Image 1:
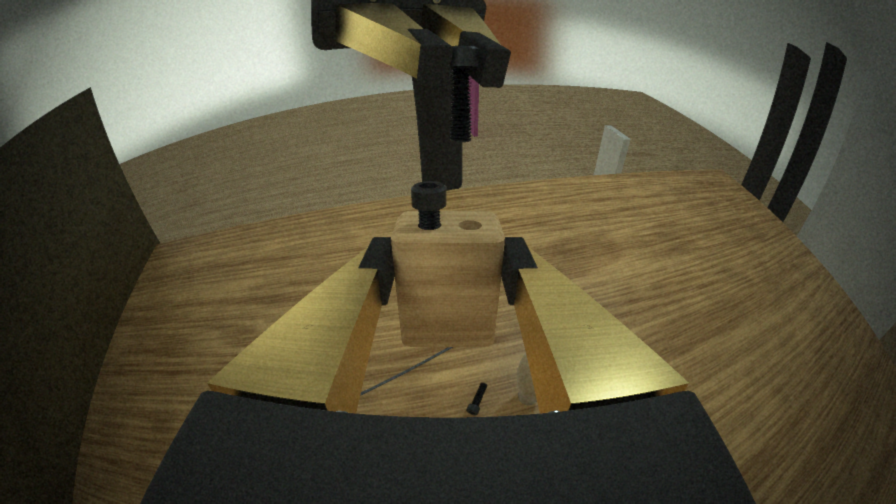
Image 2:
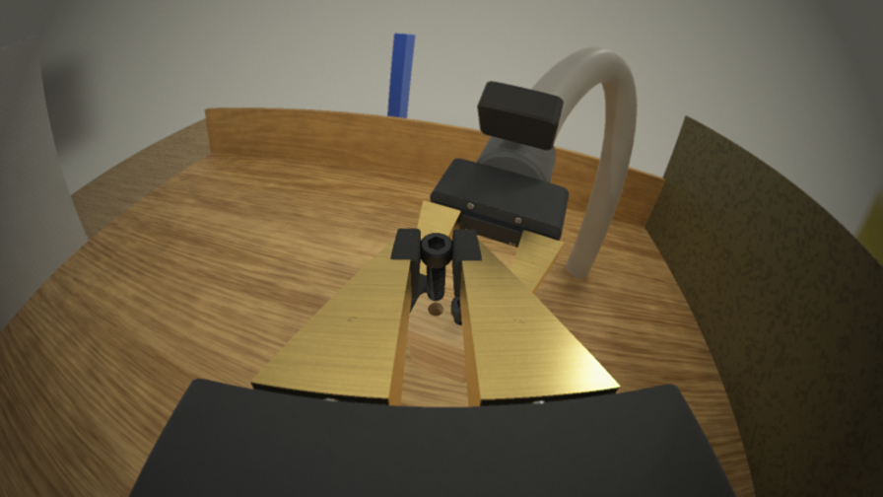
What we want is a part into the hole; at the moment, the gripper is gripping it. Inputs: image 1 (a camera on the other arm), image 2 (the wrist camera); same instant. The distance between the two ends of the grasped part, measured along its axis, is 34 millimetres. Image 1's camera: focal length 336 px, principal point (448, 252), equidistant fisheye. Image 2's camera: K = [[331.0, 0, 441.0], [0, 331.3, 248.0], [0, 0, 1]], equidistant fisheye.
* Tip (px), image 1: (460, 140)
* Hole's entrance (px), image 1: (470, 225)
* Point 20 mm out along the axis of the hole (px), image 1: (471, 171)
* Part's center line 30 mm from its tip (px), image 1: (461, 57)
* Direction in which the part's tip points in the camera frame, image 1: [0.00, 0.87, 0.49]
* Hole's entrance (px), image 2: (435, 309)
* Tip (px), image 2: (435, 294)
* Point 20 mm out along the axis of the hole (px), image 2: (436, 288)
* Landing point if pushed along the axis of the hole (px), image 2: (435, 325)
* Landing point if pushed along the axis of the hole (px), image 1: (459, 215)

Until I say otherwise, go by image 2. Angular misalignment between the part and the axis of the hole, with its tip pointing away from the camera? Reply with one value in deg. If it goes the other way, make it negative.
0

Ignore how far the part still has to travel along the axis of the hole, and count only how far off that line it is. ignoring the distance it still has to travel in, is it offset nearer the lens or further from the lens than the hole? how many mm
nearer the lens, 9.7 mm

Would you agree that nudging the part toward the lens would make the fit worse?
Yes
